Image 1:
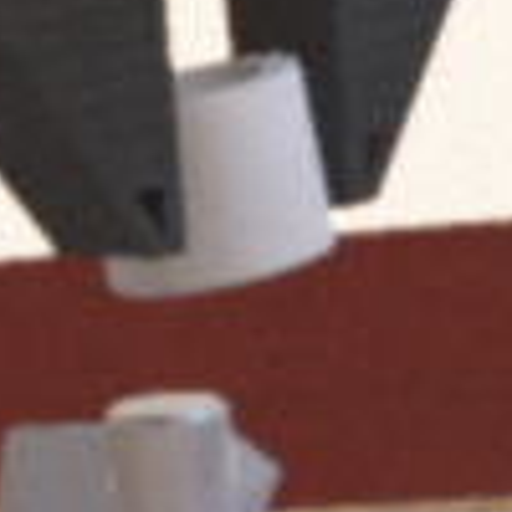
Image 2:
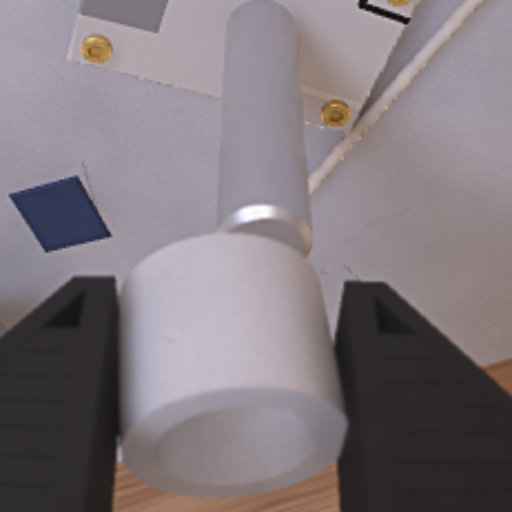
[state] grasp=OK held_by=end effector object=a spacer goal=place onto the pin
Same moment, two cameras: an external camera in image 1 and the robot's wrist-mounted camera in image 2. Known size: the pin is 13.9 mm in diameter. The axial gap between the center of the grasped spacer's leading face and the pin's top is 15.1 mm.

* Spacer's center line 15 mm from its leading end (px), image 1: (194, 133)
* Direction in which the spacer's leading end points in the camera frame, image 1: [0.24, 0.95, 0.20]
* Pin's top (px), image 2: (264, 247)
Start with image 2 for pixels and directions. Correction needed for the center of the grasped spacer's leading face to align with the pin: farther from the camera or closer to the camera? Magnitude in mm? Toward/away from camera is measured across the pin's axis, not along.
5.6 mm farther
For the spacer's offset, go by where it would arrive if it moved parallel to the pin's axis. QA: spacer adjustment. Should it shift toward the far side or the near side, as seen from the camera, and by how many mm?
Far side, 5.6 mm
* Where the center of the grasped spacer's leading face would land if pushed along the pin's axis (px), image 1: (236, 396)
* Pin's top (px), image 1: (164, 404)
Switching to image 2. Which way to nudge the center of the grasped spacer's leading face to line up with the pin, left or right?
Right
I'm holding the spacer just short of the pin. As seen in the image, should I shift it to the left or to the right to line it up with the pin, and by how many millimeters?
To the right, 5.8 mm
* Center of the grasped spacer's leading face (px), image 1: (222, 263)
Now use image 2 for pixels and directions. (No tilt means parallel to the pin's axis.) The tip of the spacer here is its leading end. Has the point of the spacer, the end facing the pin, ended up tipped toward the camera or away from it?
Toward the camera
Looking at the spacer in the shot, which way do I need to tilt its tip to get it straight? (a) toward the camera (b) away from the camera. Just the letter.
b
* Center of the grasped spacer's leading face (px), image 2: (219, 301)
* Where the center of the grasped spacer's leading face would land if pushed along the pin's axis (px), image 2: (222, 218)
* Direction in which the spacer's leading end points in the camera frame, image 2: [-0.13, -0.80, 0.59]
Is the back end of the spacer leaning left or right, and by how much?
Right, 6°
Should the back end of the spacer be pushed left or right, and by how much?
Left, 6°
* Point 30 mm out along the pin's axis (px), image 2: (267, 428)
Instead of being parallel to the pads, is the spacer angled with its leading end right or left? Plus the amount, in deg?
6 deg left
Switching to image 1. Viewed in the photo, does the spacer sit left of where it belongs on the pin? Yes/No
No
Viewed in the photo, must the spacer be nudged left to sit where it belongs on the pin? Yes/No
Yes
